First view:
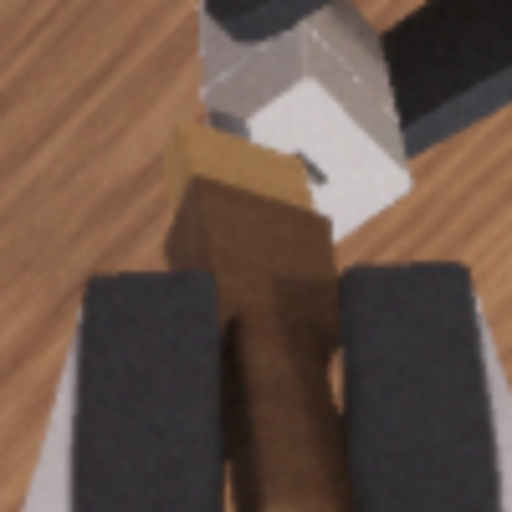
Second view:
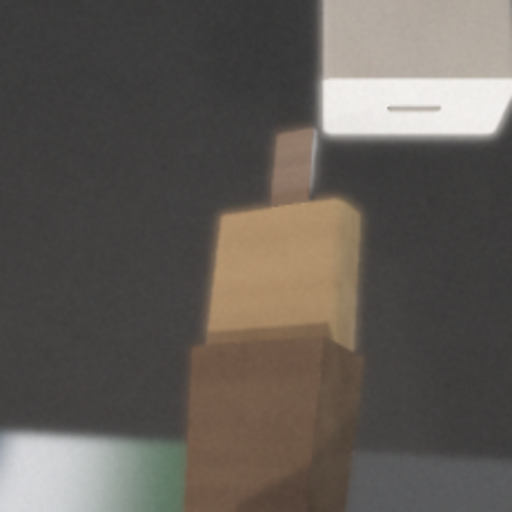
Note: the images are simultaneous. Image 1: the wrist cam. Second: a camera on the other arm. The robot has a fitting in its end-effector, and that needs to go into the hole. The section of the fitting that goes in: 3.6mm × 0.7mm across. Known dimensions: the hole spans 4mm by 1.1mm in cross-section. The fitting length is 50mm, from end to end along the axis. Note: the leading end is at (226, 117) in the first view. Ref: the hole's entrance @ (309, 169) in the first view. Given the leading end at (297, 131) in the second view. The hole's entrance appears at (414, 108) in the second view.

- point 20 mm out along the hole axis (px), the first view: (332, 336)
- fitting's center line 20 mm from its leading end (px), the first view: (250, 253)
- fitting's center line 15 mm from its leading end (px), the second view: (280, 323)
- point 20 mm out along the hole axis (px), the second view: (423, 379)
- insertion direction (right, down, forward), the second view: [0.00, -0.95, 0.33]
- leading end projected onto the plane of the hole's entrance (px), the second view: (297, 115)
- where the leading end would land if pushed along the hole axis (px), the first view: (226, 108)
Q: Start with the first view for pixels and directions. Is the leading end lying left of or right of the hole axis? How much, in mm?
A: left, 6 mm
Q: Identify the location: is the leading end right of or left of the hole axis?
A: left
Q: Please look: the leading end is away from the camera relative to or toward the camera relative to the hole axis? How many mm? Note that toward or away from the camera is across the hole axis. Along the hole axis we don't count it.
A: toward, 7 mm
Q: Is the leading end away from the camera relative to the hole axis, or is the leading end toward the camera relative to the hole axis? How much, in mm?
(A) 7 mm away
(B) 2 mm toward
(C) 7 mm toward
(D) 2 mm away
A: C
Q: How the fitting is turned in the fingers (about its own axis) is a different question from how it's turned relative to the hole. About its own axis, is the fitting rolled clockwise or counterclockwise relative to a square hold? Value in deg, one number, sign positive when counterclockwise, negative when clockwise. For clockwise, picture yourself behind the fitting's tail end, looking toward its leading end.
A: -24
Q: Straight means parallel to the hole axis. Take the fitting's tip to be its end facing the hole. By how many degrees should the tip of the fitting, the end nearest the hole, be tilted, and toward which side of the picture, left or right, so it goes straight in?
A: 3° to the right
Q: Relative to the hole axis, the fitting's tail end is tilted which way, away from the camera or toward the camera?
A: toward
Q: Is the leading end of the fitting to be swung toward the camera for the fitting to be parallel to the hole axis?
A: yes
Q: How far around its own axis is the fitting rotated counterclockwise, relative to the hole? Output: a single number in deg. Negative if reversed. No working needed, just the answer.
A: +28
